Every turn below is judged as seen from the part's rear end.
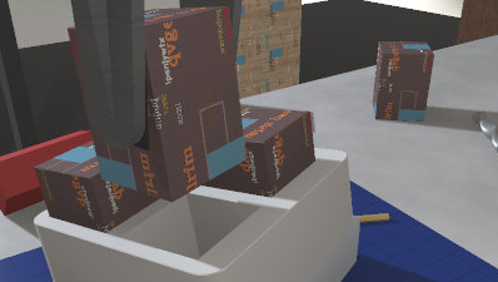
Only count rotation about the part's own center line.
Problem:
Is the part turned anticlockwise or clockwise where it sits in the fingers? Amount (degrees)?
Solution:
4.3 degrees clockwise
